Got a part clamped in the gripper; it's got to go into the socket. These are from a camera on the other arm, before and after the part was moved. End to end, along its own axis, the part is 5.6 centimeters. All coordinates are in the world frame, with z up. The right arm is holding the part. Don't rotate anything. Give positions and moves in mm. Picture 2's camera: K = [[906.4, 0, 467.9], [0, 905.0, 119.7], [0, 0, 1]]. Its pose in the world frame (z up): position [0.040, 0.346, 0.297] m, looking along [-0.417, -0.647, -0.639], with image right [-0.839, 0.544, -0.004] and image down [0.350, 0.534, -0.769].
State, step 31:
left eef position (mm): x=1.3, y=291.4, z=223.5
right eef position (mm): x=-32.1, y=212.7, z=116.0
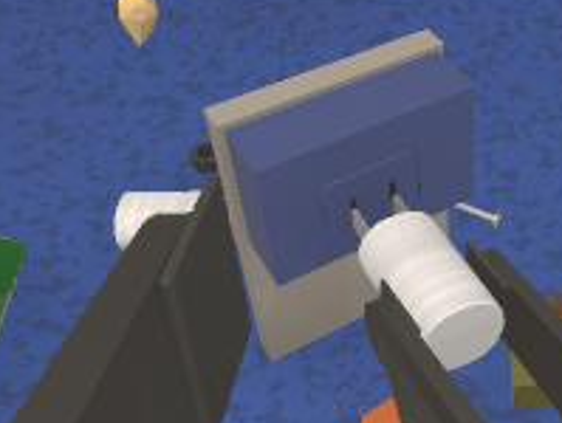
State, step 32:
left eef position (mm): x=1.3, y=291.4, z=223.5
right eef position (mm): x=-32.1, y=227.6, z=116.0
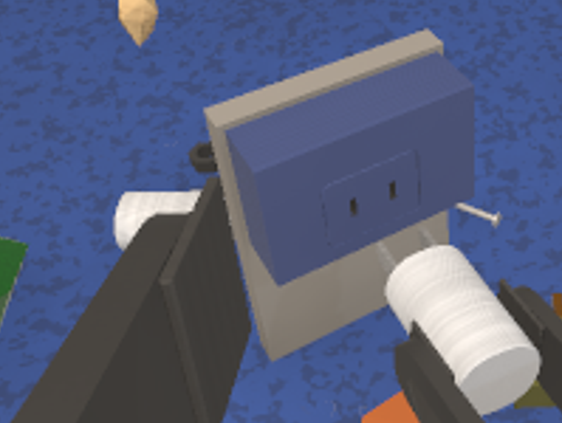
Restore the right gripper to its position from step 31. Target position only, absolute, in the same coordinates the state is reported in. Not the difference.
x=-32.1, y=212.7, z=116.0
